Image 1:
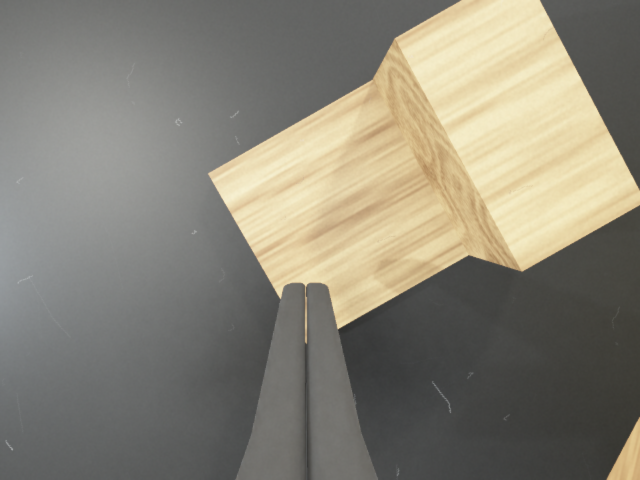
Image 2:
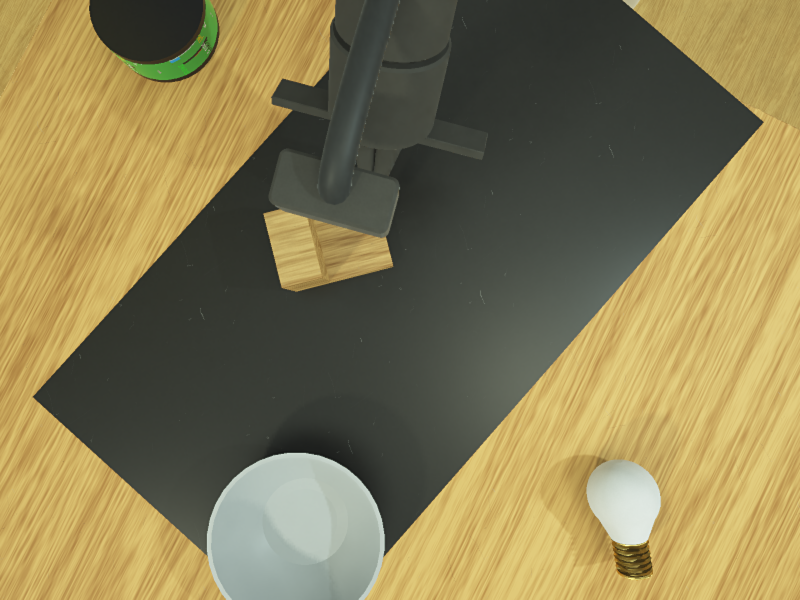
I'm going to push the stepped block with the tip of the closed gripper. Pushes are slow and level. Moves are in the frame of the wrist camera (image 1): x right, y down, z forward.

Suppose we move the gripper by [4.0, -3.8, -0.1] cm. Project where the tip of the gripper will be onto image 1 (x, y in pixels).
[476, 124]

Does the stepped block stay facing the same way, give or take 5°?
Yes

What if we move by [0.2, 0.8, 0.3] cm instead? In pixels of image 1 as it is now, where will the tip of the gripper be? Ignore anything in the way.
[313, 323]

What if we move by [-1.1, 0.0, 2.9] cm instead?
[267, 281]

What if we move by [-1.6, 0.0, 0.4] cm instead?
[240, 289]

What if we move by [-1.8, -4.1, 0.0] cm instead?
[227, 113]

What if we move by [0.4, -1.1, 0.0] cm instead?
[322, 244]
